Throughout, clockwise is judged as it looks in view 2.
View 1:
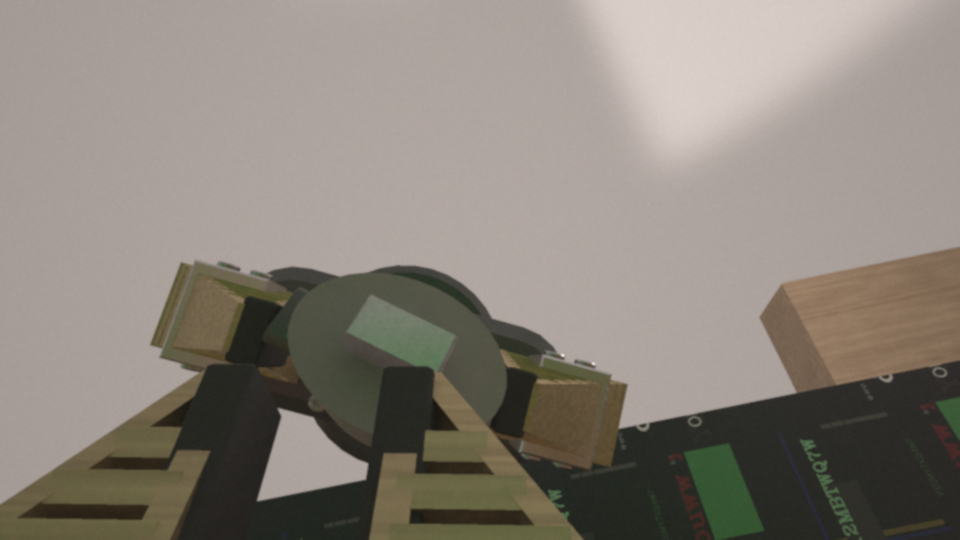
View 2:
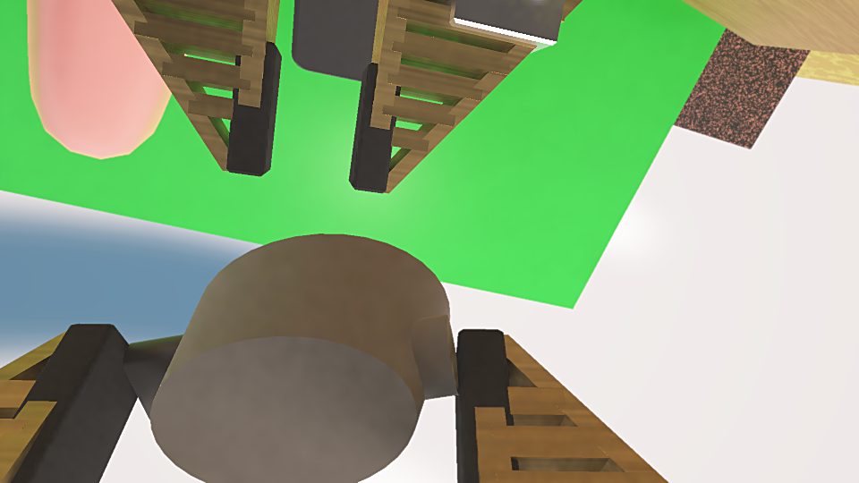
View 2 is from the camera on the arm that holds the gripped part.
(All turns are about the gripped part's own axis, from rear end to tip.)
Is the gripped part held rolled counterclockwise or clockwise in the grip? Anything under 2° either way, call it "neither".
Counterclockwise
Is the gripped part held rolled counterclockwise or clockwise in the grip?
Counterclockwise
